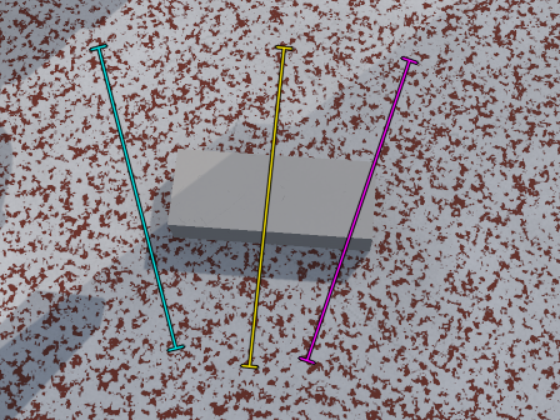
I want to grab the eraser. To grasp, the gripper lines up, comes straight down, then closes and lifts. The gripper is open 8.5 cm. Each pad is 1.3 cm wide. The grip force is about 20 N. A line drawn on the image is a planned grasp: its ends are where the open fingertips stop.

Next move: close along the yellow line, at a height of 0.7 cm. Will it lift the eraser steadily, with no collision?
Yes
